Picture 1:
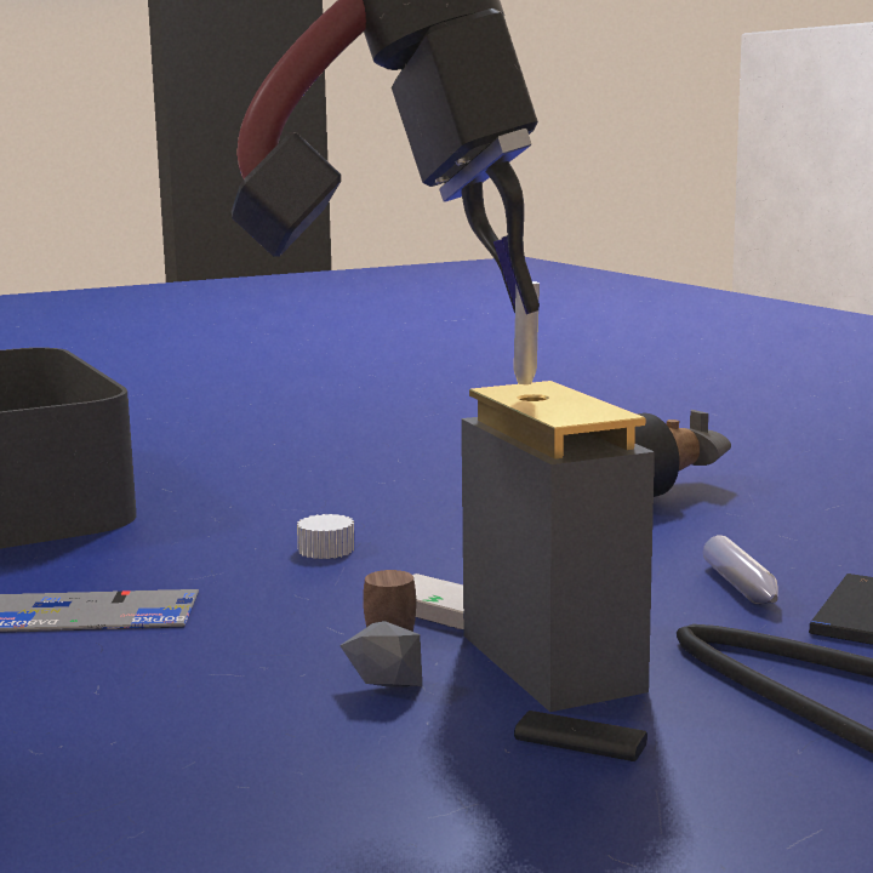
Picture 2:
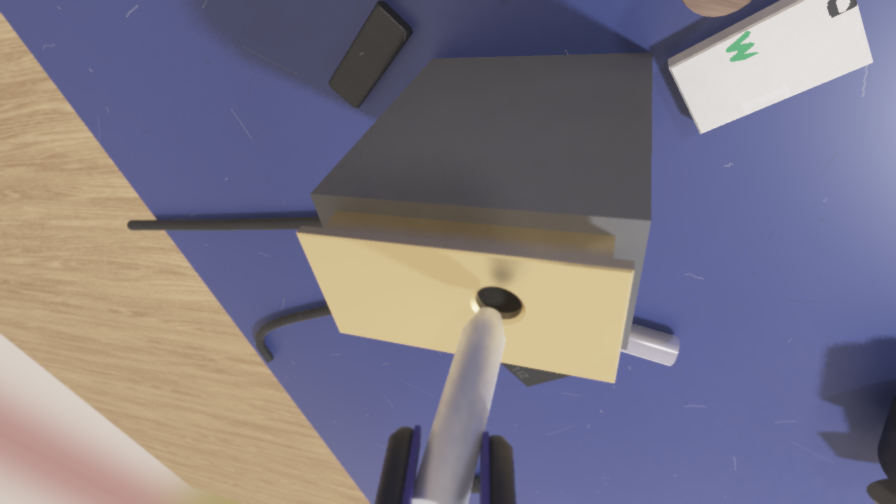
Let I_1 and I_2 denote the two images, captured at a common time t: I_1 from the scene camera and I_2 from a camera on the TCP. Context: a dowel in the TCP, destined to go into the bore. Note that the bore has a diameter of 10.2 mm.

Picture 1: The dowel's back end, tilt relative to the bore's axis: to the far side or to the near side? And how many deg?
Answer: Far side, 2.8°

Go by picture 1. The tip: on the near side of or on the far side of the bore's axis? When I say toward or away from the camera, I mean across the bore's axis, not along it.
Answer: Near side

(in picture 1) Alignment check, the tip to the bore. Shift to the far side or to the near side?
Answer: Far side

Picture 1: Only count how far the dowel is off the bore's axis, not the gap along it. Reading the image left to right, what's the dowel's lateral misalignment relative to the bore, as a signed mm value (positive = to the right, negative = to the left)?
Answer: -3.0 mm

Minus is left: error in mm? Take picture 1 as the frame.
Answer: -3.0 mm

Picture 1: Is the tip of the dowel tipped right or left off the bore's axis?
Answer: Left
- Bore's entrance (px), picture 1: x=532, y=397
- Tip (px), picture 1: x=524, y=383
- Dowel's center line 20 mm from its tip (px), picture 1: x=526, y=328
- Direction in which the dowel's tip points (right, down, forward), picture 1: [-0.02, 0.98, 0.19]
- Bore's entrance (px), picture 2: x=497, y=306
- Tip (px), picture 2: x=489, y=315
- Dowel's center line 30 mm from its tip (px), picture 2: x=448, y=466
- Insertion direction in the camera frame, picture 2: [0.31, -0.65, 0.69]
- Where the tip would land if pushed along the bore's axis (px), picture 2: x=495, y=295
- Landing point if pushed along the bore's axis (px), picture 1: x=524, y=398
